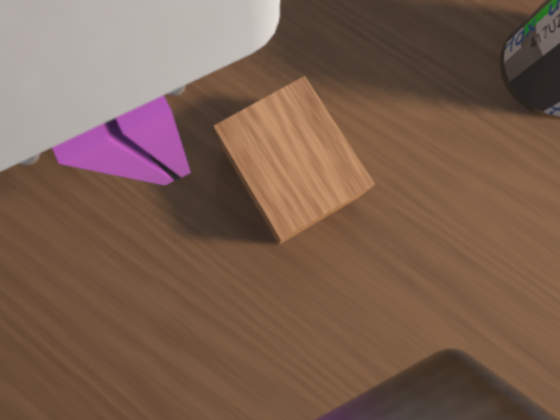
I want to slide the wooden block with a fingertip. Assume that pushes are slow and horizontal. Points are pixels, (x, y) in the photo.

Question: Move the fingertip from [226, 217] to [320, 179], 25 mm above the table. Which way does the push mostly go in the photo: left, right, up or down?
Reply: right

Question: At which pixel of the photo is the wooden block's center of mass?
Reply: [291, 164]

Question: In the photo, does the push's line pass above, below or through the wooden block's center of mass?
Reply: Below it

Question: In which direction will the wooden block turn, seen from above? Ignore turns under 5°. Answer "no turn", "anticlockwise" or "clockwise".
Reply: anticlockwise
